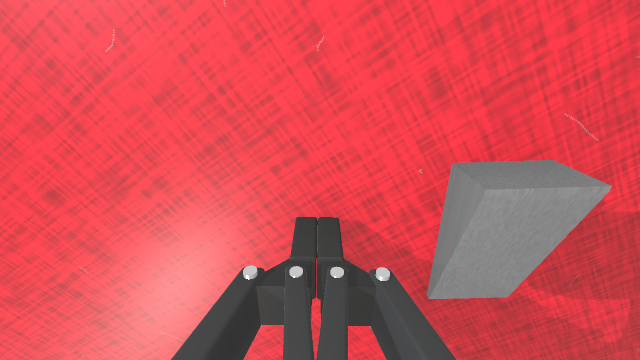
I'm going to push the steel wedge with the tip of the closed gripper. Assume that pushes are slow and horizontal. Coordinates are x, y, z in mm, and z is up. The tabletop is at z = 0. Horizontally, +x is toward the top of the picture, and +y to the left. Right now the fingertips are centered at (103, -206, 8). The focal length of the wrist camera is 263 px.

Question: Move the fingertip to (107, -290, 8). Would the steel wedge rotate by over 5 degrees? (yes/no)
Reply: no

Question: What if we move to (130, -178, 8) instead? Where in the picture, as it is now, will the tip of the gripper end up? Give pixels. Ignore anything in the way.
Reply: (251, 183)

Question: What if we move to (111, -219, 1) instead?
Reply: (345, 212)
